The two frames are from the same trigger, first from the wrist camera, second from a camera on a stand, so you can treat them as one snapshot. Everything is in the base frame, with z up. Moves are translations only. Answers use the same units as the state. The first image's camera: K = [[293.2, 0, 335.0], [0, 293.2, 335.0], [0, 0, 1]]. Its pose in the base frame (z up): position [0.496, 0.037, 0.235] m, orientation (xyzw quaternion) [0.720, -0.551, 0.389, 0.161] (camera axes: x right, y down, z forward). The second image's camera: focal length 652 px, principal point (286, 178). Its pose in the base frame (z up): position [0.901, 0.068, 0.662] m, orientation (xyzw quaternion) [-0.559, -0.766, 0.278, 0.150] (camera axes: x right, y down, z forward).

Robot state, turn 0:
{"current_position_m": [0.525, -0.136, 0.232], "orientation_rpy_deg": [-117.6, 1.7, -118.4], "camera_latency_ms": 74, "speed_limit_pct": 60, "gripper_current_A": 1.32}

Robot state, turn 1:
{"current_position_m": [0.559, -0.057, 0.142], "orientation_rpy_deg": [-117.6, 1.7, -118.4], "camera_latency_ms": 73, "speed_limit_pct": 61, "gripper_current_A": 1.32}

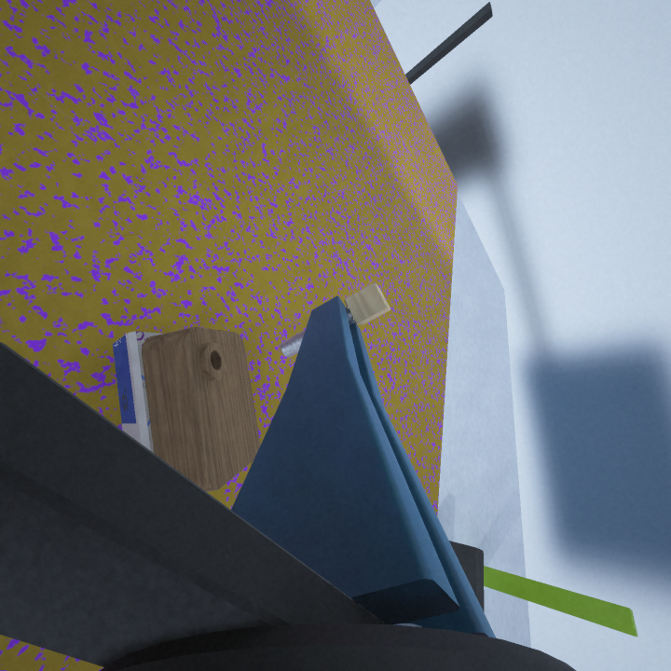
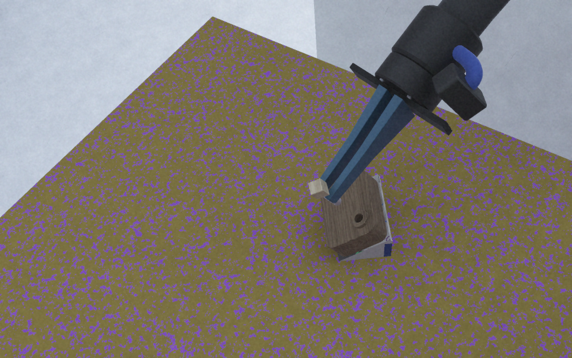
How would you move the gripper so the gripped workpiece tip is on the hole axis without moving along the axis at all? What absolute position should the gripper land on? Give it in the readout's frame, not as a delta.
[0.560, -0.055, 0.143]

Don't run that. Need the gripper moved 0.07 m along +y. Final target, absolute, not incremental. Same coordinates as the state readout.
[0.559, 0.013, 0.142]

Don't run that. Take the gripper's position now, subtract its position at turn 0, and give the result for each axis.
[0.034, 0.079, -0.090]
